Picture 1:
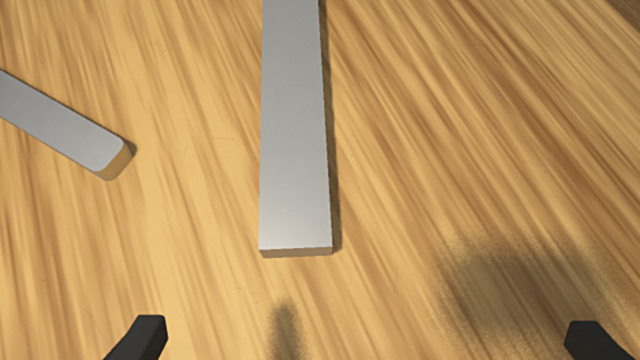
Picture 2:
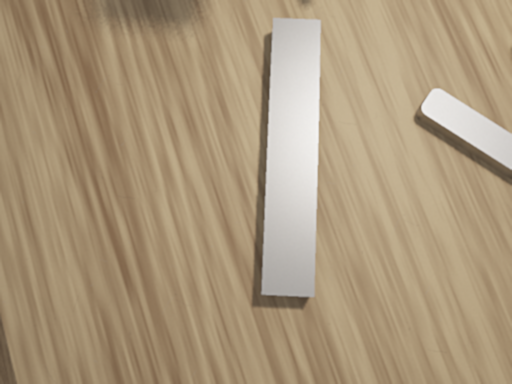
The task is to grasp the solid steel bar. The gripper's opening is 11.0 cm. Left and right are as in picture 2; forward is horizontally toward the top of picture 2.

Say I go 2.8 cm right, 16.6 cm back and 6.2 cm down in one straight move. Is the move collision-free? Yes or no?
Yes
